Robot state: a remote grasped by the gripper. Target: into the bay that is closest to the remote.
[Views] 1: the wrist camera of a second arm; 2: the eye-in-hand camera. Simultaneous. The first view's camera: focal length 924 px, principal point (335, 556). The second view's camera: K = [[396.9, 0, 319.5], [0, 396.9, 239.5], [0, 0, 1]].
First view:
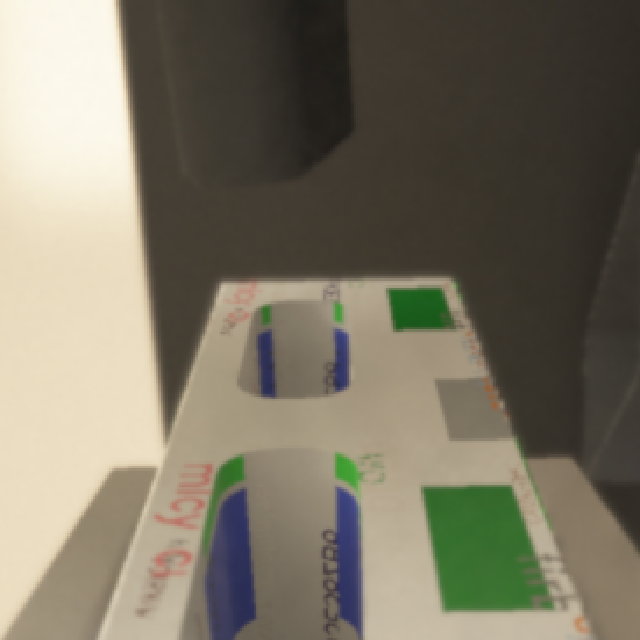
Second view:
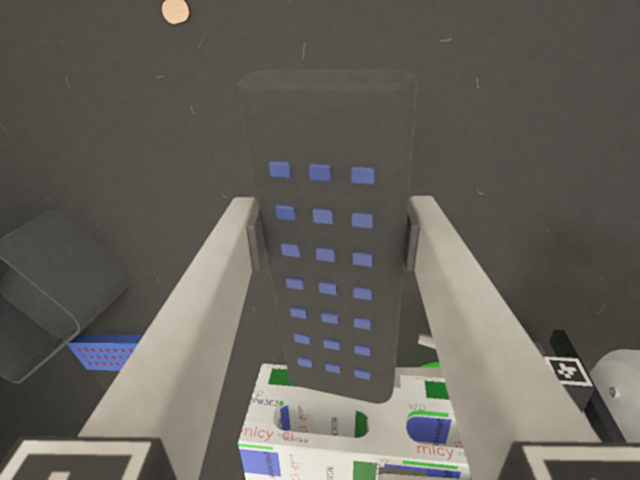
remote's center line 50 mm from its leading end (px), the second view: (335, 279)
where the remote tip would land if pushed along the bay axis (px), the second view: (339, 421)
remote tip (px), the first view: (279, 159)

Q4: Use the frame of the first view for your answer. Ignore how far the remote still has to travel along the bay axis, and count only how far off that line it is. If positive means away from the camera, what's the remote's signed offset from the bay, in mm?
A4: -7.5 mm

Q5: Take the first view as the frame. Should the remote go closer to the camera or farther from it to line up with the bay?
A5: Farther

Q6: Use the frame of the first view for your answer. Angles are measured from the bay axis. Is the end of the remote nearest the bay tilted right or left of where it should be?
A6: right

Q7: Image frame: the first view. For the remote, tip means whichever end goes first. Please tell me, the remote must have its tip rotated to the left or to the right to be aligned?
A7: To the left.

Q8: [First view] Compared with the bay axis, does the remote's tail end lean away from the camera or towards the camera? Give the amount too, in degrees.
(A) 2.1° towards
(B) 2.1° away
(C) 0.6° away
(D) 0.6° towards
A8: B

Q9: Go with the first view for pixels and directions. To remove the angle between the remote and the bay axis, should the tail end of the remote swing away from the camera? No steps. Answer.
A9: no
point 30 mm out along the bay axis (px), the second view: (320, 368)
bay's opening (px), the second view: (321, 417)
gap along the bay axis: 25.5 mm
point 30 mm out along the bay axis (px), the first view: (288, 110)

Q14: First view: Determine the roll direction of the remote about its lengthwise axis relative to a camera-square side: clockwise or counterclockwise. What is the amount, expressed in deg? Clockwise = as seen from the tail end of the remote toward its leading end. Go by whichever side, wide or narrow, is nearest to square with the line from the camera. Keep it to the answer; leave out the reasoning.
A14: clockwise, 13.3°

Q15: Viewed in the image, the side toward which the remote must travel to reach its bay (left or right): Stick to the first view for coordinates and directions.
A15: Right

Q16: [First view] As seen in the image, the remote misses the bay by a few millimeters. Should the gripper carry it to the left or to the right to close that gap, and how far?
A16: To the right, 1.4 mm
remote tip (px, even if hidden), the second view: (340, 380)

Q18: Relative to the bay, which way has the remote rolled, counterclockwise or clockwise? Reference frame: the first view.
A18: clockwise
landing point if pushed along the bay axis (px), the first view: (289, 361)

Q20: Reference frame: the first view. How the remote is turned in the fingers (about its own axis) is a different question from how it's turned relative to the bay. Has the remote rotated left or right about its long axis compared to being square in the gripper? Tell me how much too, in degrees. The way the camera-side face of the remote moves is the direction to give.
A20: left, 14.9°
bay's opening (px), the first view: (298, 342)
